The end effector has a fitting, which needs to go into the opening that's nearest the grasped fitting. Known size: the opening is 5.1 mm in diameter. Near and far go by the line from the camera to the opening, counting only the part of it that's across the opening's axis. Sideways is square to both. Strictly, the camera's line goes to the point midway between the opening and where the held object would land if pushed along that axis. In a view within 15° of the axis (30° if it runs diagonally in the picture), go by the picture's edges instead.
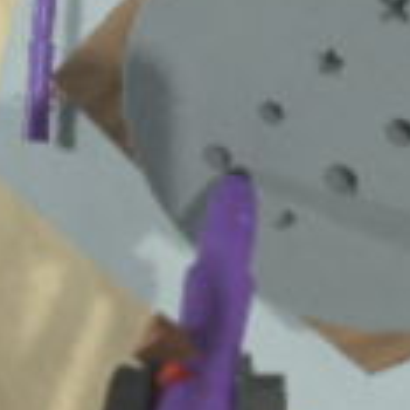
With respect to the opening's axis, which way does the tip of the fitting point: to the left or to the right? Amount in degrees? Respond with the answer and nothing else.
12° left
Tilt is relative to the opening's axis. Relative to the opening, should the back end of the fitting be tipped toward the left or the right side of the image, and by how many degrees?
Toward the left side, 12 degrees
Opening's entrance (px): (217, 157)
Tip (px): (239, 173)
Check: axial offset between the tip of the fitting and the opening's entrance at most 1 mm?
Yes
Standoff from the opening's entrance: 0.7 mm
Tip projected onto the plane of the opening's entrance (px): (240, 171)
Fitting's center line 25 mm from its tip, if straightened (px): (182, 259)
